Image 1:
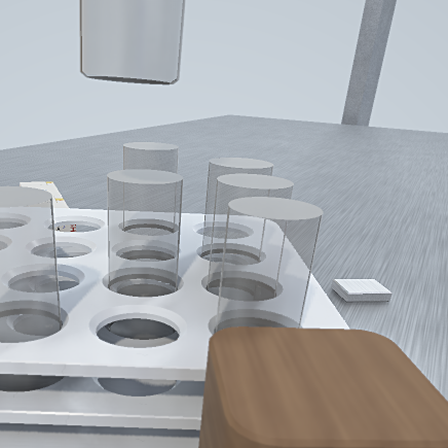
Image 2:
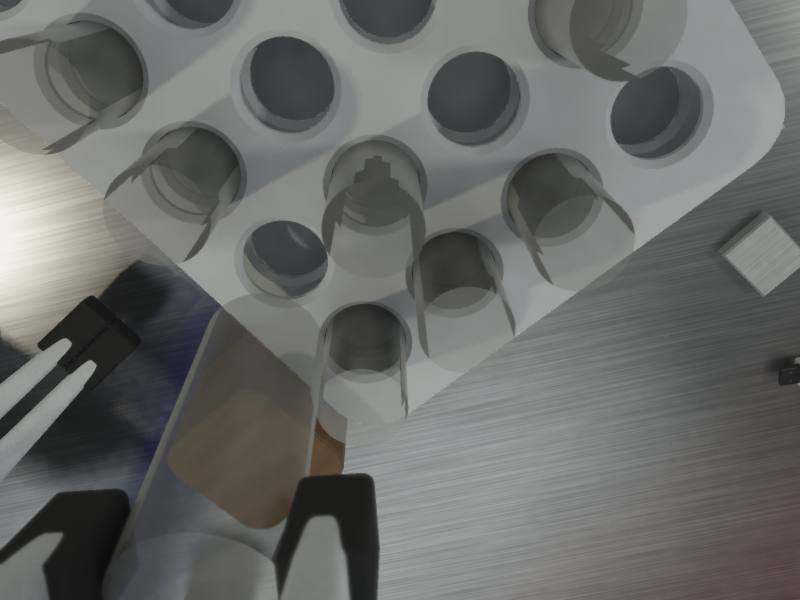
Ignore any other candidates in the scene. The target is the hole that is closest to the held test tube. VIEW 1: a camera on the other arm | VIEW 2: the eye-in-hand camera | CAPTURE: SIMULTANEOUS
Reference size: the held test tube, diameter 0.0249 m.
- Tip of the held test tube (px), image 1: [129, 80]
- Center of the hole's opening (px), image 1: [138, 324]
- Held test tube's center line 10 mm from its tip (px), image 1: [131, 32]
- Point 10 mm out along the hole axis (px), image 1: [138, 293]
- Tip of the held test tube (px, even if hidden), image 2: [265, 343]
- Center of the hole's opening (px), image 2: [284, 263]
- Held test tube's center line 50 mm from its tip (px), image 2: [220, 516]
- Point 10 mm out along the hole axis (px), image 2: [280, 277]
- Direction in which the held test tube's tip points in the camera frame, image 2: [-0.03, -0.47, 0.88]
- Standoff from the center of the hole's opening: 64 mm
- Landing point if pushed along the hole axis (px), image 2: [297, 236]
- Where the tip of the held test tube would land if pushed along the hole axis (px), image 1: [128, 311]
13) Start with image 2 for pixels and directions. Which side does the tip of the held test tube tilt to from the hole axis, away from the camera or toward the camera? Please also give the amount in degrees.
Toward, 2°
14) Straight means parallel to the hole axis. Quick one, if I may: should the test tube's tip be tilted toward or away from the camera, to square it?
Away
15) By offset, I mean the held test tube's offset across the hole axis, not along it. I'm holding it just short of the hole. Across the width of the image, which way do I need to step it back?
To the left.
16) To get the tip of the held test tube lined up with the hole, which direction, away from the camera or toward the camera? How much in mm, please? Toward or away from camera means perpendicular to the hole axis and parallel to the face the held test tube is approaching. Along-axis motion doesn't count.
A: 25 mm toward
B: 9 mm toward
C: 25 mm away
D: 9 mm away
D
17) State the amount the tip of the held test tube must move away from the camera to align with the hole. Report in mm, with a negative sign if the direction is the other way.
9
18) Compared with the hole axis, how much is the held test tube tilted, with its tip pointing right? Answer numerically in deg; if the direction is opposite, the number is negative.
-1
